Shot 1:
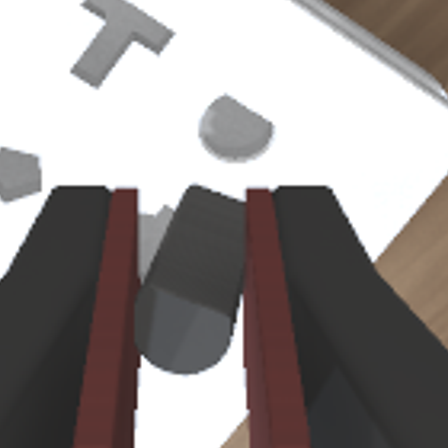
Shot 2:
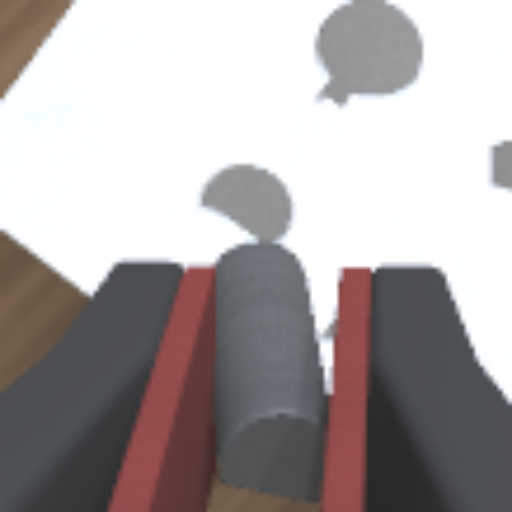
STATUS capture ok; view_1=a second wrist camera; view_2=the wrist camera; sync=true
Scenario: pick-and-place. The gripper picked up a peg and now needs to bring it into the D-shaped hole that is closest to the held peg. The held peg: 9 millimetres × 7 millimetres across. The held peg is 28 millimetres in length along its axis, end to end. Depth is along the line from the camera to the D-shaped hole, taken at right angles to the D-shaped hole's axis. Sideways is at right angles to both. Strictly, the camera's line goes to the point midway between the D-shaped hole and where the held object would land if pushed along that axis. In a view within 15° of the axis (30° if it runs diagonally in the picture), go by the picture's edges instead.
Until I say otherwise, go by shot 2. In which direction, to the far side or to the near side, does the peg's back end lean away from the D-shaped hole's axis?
far side
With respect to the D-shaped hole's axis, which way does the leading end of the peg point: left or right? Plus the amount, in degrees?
left, 15 degrees
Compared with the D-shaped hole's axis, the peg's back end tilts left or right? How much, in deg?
right, 15 degrees
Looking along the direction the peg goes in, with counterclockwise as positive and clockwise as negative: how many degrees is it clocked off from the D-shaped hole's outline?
18°
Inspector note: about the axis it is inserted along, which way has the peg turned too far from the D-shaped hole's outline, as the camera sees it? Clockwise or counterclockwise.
counterclockwise
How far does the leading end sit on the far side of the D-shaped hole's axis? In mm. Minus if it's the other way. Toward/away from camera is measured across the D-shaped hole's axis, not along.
-2.2
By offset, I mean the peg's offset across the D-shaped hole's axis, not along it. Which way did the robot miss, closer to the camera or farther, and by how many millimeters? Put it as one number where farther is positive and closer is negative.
-2.2 mm
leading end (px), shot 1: (218,215)
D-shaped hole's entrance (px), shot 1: (238,126)
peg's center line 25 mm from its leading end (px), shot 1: (185,313)
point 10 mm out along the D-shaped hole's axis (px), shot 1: (248,162)
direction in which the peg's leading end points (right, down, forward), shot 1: [0.14, -0.14, 0.98]
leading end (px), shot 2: (256,285)
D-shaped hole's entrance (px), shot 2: (244,213)
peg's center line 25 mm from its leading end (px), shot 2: (276,445)
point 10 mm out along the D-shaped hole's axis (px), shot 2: (227,243)
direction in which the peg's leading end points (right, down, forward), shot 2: [-0.13, -0.26, 0.96]
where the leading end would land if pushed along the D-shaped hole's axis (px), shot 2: (290,213)
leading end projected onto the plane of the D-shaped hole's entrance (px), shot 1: (200,129)
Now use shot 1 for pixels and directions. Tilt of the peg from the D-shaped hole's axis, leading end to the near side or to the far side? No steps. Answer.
far side
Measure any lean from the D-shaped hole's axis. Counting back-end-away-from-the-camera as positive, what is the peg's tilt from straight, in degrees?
-12 degrees
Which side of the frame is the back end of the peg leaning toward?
Left
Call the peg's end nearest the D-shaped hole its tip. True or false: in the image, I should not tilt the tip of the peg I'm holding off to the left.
False
